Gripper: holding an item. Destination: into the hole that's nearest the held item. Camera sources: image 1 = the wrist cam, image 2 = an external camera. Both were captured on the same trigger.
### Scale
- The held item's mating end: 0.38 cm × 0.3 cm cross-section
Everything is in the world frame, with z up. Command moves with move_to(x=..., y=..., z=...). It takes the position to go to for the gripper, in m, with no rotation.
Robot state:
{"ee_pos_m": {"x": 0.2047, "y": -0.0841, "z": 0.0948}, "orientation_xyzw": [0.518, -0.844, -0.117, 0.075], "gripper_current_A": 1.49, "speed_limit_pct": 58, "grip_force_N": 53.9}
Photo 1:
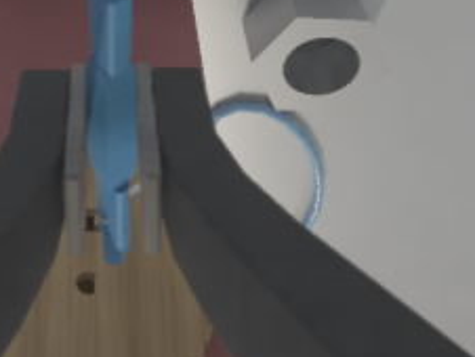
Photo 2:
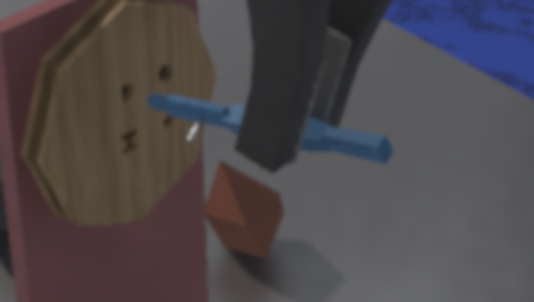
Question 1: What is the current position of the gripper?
{"x": 0.2047, "y": -0.0841, "z": 0.0948}
